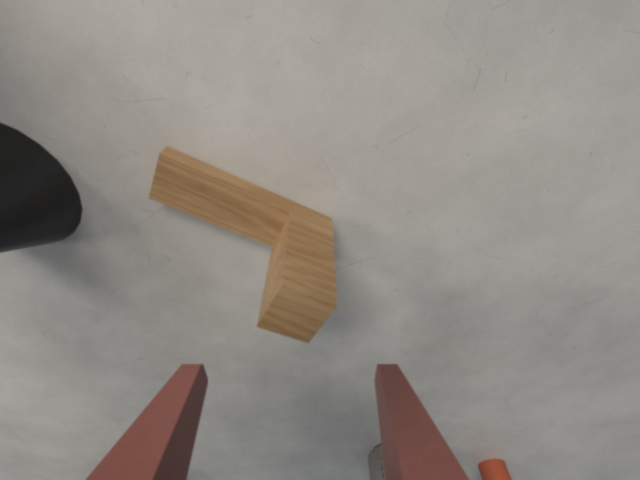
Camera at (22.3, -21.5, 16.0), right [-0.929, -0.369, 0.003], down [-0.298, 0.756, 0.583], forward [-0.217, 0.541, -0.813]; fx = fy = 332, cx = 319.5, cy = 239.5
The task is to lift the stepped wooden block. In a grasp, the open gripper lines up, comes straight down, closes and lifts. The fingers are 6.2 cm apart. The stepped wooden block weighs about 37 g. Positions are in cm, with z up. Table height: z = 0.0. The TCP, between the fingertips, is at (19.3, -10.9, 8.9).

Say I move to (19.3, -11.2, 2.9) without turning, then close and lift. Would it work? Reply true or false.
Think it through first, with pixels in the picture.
Open fingertips: (238, 260) and (361, 260)
Their height above the table: 2.9 cm
Way in: clear.
The fingers overlap it by 3.7 cm from their tips.
Width at the pads: 3.3 cm
Once gripped, the pads press on it head-on.
Weight: about 37 g
Center of mass: (276, 245), 1.4 cm horizontally from the middle of where it's gripped
The pads can hold that.
Answer: true

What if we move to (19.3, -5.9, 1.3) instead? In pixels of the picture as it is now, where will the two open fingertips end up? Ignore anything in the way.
(224, 306) and (322, 306)

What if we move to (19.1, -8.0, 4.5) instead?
(221, 325) and (340, 325)
